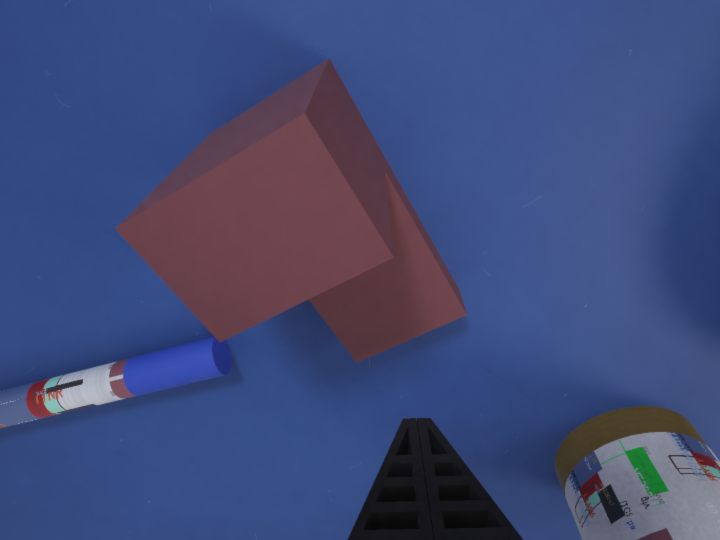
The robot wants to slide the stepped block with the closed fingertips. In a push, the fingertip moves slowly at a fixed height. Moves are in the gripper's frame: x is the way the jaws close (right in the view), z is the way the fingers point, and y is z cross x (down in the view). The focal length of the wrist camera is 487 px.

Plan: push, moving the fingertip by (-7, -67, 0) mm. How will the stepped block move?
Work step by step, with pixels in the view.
The push goes from (416, 437) to (385, 225).
In the view, it goes mostly up.
The center of mass is at (313, 212). Projected to the push's height, it's at (298, 283).
The push's line passes right of the center of mass.
Pushing up, right of the center of mass, turns it counterclockwise.
Answer: It slides, and turns counterclockwise by about 20° (seen from above).
